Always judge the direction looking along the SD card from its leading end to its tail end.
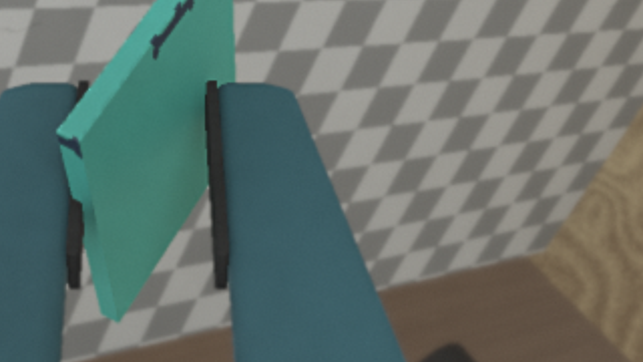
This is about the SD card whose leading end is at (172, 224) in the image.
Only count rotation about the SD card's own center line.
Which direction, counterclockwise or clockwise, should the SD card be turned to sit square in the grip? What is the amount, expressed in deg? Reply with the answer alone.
Clockwise, 31°
